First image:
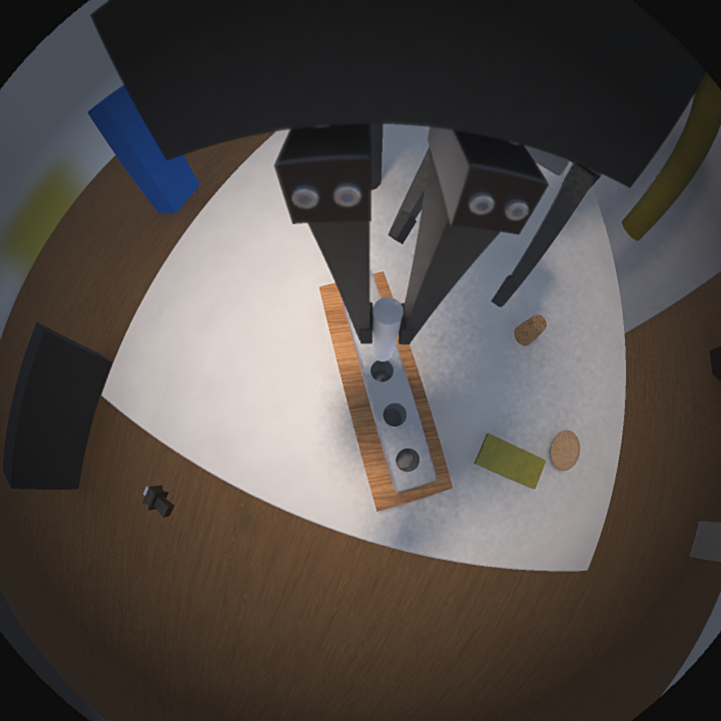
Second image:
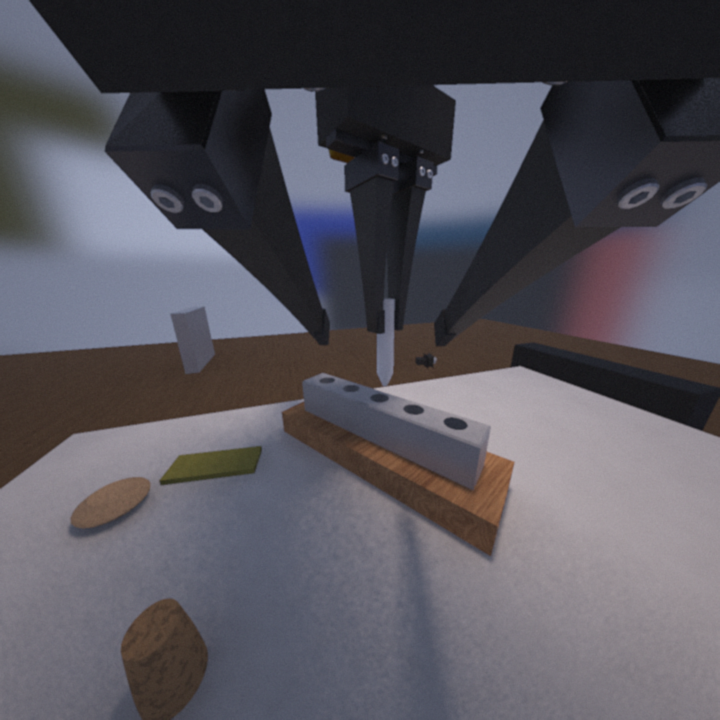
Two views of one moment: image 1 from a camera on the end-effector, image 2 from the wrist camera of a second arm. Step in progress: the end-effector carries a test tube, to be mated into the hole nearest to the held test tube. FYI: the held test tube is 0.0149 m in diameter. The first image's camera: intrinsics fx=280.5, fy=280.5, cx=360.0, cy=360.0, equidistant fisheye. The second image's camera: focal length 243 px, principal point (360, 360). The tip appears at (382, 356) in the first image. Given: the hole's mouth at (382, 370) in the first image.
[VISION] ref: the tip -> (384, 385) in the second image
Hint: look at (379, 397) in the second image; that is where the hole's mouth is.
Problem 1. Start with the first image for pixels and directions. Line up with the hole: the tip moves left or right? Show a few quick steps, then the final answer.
Tip at (382, 356), hole at (382, 370)
Gap along the axis ≈ 15.4 mm
Pushed straight in, it lands at (381, 362)
Its miss has a component of 2.2 px left
Scale that way ≈ 1.25 px/mm
Offset = 2.2 / 1.25 = 1.8 mm
=> Right
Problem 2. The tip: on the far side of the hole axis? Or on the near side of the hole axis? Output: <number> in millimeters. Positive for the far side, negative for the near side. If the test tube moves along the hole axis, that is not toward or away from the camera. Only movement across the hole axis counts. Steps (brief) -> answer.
The first image: tip at (382, 356), hole at (382, 370)
The second image: tip at (384, 385), hole at (379, 397)
Let g be the gap along the axis, d the offset away from the first image's camera, and s the offset to the right in the first image
s ≈ -1.7 mm
In the first image it looks 10.3 mm out along the axis: 0.26 g + 0.97 d + 0.01 s = 10.3
In the second image it looks 11.5 mm out along the axis: 0.89 g - 0.39 d - 0.24 s = 11.5
Solving: g = 15.3 mm, d = 6.5 mm
=> 6.5
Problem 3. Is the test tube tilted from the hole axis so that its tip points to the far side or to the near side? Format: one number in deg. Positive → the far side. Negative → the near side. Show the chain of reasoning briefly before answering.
Tip at (382, 356)
50 mm back along its center line: (385, 332)
If it were straight, that would be at (385, 330)
The difference has a component of 1.9 px to the near side
At about 1.57 px/mm, that's 1.9 / 1.57 = 1.2 mm
Its back end leans asin(1.2 / 50) = 1° that way, so its tip points to the far side
=> 1
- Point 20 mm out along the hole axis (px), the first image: (383, 363)
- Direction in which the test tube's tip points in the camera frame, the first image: [0.04, 0.27, 0.96]
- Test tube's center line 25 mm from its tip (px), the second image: (385, 360)
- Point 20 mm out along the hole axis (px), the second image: (379, 379)
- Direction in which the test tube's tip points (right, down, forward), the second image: [0.02, 0.96, 0.29]
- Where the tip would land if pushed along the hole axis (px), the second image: (384, 400)
